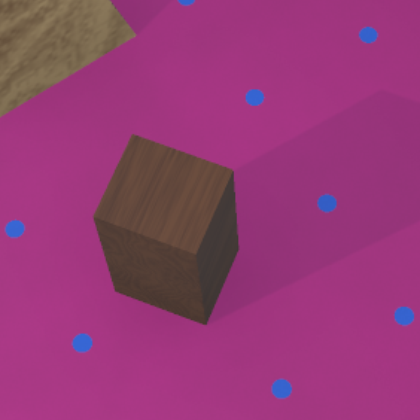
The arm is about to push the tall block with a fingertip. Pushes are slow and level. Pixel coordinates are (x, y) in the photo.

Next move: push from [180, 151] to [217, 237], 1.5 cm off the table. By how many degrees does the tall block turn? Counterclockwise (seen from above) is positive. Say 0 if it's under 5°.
-33
